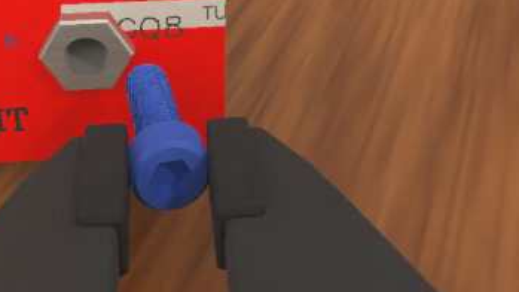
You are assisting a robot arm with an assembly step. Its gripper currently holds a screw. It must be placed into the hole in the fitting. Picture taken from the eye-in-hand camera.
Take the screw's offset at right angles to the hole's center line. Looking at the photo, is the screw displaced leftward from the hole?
No

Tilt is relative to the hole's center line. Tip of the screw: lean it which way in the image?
Right

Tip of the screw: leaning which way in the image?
Left

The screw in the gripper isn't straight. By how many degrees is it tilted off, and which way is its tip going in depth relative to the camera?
7°, tip away from the camera

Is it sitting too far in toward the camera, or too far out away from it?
Too far in toward the camera

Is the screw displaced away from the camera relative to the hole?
No
